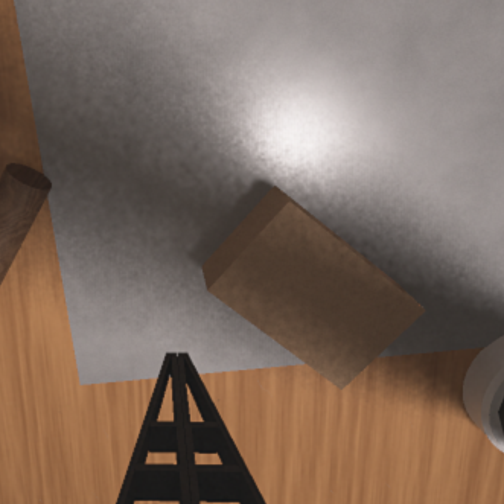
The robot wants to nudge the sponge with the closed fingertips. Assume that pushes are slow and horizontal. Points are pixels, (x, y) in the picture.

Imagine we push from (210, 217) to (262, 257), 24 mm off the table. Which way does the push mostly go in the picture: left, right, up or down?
right

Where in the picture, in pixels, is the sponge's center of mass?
(308, 287)

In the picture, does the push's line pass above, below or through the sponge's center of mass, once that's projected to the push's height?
Through it

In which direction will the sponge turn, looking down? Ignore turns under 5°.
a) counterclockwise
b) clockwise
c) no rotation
c
